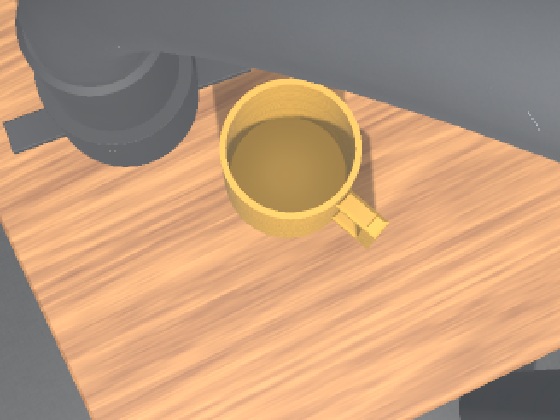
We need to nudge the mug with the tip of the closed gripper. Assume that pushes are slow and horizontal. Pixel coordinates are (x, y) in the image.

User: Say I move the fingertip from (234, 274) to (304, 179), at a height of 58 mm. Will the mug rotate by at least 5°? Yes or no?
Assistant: Yes
